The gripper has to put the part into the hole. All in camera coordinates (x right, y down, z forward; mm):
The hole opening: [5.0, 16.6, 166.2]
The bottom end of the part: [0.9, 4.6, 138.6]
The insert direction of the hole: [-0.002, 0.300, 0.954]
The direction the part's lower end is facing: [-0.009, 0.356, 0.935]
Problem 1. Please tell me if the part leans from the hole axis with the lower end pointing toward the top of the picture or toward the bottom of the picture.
Down
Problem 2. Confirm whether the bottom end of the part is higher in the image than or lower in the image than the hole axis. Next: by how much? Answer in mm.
Higher, 3.2 mm
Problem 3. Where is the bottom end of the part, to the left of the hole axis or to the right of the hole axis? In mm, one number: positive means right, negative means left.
-4.2
